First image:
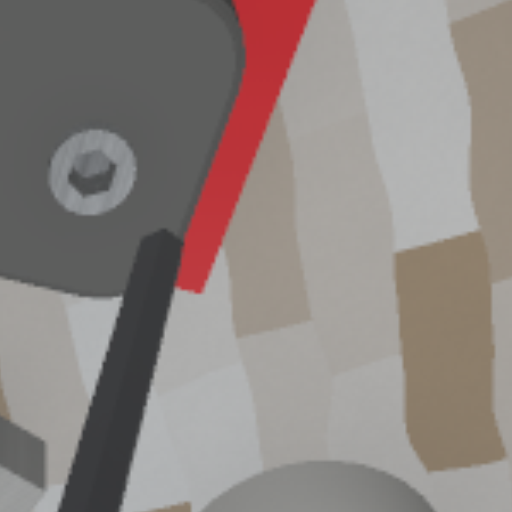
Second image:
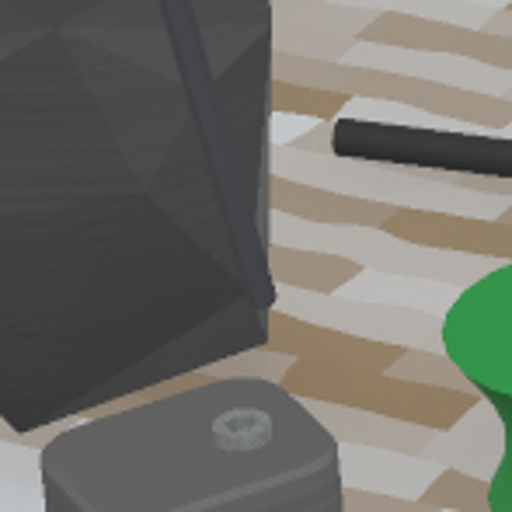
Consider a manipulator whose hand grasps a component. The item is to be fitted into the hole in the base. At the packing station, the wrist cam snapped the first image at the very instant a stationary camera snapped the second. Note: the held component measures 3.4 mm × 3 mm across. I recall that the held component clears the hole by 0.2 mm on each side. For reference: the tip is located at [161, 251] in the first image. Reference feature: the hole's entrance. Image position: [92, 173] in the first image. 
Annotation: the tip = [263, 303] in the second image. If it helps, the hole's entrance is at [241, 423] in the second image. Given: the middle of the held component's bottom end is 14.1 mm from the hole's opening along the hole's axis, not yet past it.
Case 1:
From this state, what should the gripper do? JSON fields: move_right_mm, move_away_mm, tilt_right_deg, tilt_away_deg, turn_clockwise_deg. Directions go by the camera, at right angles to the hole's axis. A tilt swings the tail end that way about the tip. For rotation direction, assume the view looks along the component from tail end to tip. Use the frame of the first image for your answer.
{"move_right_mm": -4.3, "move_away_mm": -1.2, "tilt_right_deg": 8, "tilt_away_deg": 5, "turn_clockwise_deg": 11}
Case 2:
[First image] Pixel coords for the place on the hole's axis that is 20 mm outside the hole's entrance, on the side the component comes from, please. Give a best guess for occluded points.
[99, 280]
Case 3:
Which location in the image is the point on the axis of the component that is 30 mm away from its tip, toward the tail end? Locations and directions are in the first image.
[111, 432]
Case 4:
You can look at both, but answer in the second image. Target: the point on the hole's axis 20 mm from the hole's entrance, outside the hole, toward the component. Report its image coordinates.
[225, 271]
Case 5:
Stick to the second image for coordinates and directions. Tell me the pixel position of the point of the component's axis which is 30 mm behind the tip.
[198, 83]
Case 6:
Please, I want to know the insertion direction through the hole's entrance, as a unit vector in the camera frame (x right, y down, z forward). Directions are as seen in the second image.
[0.02, 0.90, 0.44]
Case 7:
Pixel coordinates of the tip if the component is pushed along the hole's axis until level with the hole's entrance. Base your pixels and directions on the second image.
[274, 409]
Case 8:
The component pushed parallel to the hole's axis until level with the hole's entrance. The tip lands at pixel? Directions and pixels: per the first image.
[150, 177]
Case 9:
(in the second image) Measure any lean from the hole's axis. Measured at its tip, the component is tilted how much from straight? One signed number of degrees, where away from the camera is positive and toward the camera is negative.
+3°
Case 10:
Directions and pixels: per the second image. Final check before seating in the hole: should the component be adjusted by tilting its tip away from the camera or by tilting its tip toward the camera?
It should be adjusted by tilting its tip 3° toward the camera.
